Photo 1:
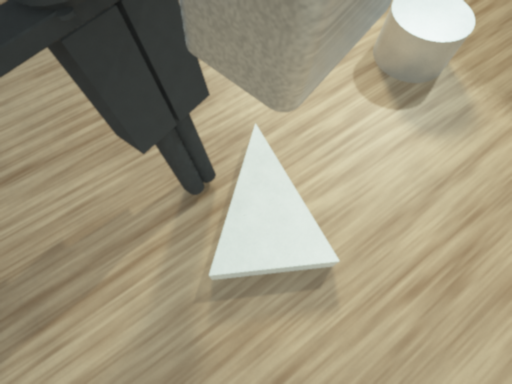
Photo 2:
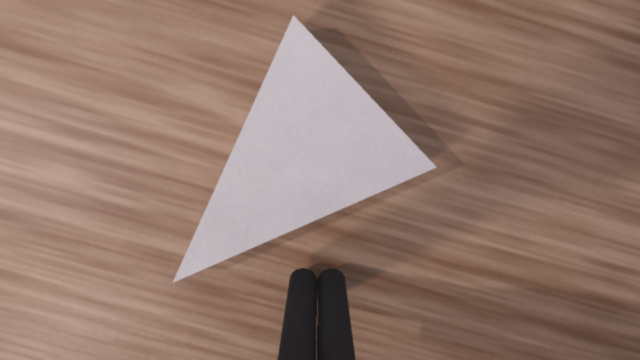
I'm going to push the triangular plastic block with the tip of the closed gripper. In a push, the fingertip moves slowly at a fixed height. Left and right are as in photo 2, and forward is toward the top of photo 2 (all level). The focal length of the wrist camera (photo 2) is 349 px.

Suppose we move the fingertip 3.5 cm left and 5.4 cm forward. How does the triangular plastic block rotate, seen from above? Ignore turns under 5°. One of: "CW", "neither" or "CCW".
CW
